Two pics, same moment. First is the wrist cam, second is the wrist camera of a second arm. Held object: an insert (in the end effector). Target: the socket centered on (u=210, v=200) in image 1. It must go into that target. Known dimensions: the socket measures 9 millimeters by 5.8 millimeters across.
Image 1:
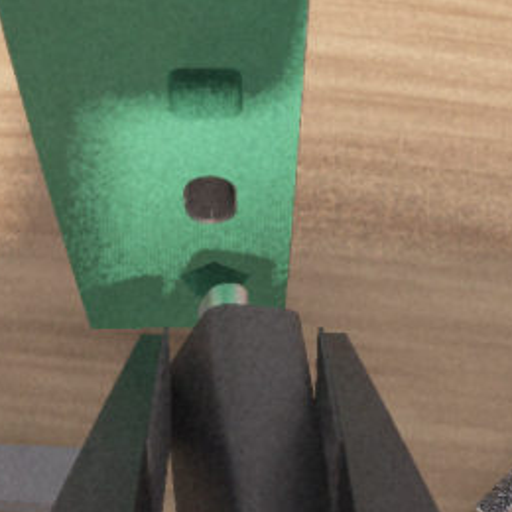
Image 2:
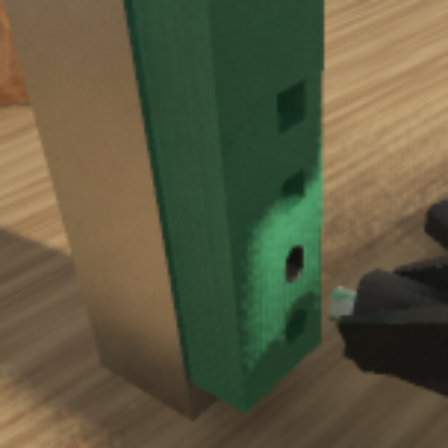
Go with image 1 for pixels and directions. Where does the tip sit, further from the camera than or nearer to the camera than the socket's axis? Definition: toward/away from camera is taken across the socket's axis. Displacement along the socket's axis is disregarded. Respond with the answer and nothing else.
further
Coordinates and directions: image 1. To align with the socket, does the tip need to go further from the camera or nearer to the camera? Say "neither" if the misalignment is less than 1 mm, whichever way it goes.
nearer
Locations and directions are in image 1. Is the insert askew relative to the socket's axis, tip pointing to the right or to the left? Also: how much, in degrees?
left, 7°
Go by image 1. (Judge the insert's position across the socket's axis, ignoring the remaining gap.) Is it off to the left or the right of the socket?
right
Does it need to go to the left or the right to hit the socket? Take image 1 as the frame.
left
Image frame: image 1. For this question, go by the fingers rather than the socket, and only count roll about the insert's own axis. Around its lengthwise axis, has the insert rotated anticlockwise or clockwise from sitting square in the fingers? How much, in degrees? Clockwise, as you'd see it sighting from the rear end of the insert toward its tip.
clockwise, 23°
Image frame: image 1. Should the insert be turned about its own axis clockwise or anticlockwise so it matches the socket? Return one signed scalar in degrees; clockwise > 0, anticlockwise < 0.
-23
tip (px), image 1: (221, 300)
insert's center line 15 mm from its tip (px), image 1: (236, 409)
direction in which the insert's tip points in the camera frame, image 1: [-0.13, -0.87, 0.47]
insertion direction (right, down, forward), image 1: [-0.01, -0.88, 0.47]
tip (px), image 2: (334, 303)
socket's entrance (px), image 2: (294, 264)
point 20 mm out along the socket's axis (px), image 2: (368, 298)
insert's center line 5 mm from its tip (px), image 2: (353, 310)
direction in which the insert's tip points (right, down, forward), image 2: [-0.88, -0.34, 0.33]
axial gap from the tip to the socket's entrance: 10 mm
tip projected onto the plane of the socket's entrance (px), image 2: (298, 286)
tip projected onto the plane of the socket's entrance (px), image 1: (222, 234)
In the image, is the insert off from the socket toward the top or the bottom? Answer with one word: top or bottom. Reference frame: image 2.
bottom
